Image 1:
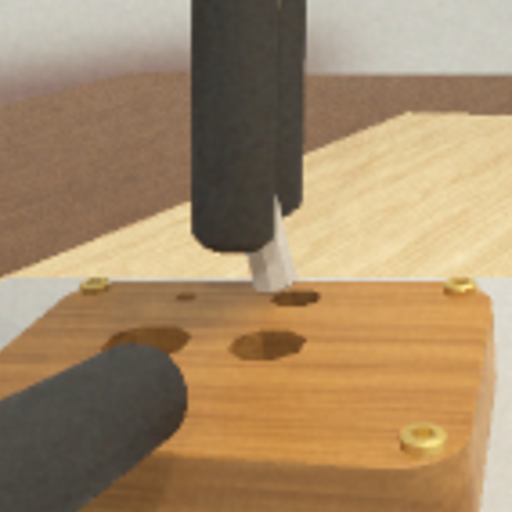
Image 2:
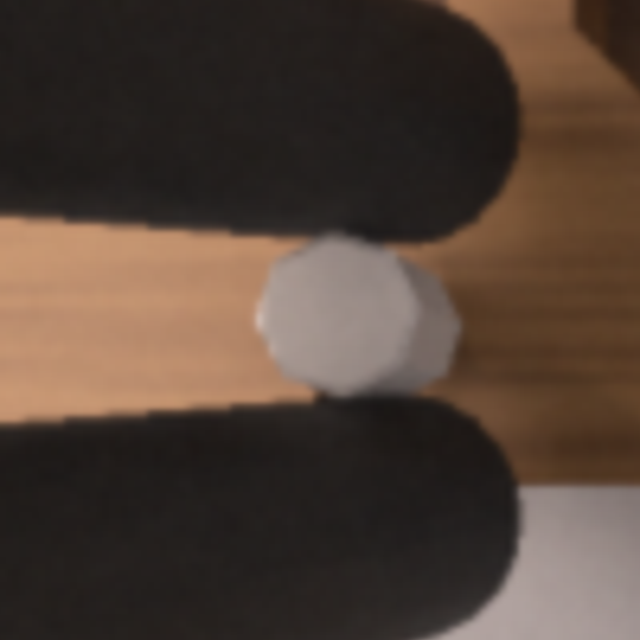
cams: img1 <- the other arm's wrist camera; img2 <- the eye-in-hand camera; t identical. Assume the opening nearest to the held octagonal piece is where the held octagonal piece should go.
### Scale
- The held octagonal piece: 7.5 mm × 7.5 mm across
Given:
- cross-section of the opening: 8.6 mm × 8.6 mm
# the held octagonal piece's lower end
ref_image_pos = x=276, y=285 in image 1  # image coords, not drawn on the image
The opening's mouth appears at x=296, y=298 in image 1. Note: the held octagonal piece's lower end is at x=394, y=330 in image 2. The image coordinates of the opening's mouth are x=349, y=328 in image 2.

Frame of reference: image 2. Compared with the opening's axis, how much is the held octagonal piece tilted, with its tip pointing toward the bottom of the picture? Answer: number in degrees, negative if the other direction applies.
1
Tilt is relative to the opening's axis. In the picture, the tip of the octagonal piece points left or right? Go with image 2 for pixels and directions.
left
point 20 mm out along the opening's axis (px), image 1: x=285, y=190
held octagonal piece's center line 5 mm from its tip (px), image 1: x=269, y=259
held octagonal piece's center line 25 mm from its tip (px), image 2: x=344, y=316
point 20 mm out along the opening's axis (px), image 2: x=250, y=324
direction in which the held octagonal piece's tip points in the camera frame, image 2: [0.05, 0.03, 1.00]
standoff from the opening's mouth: 2.4 mm
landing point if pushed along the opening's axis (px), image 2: x=404, y=330
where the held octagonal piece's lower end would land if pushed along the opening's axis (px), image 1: x=277, y=298
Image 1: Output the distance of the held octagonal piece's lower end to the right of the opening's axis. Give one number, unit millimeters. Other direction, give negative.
-3.2
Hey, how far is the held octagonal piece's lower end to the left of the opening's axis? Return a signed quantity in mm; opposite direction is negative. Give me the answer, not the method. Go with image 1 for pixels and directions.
3.2
